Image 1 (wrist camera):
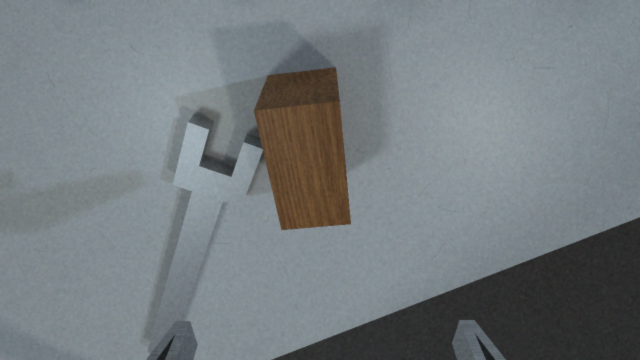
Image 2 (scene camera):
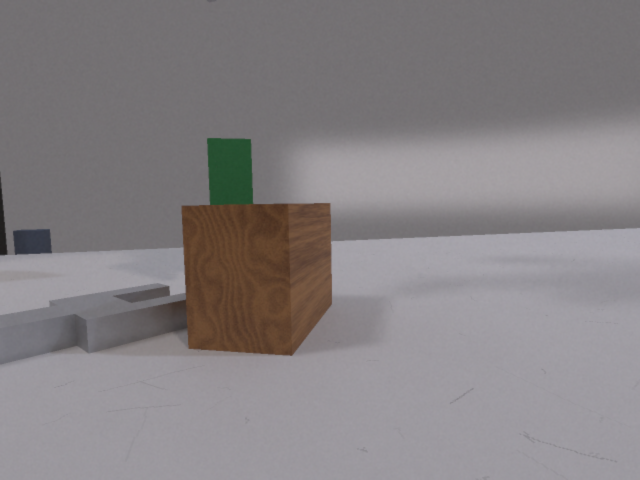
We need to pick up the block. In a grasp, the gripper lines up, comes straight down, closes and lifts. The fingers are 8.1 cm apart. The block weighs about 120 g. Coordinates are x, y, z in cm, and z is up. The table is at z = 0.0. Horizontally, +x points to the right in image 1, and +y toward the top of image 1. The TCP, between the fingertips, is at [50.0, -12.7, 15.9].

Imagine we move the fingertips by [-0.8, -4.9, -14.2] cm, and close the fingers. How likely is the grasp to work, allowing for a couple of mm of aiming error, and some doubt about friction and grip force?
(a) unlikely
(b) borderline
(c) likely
b

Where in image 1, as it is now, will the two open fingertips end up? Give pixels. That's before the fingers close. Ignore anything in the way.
[254, 194] and [368, 193]

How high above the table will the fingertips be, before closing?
1.7 cm
